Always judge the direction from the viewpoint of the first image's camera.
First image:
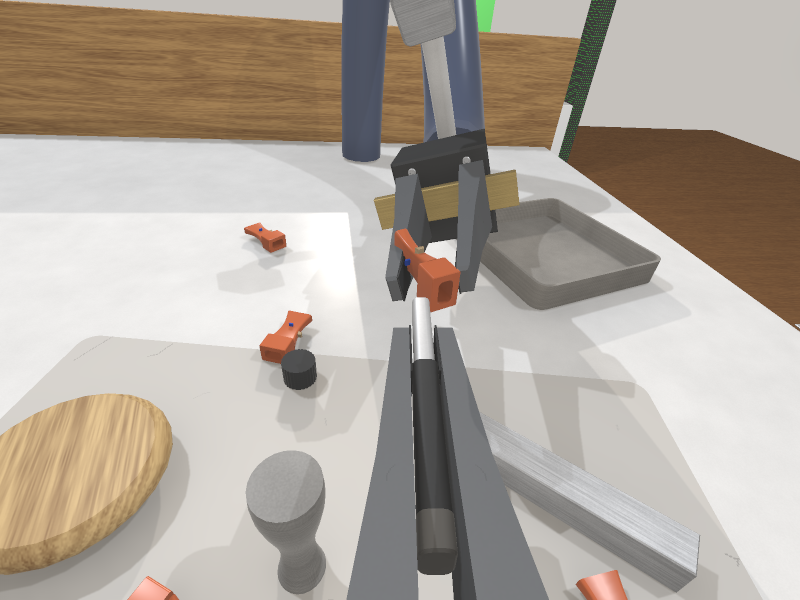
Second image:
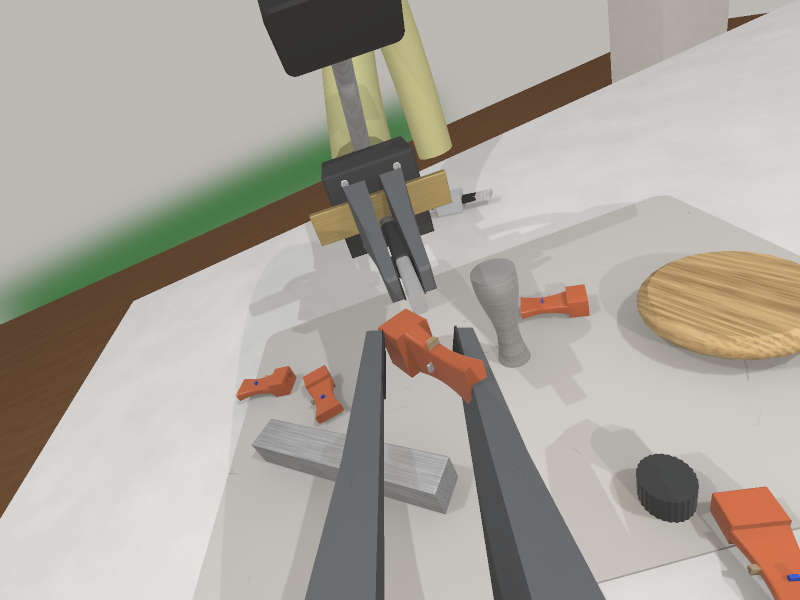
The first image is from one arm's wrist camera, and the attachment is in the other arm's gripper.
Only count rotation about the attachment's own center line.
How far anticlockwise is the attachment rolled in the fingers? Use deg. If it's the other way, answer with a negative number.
-20
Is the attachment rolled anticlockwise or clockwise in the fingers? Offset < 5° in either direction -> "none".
Clockwise
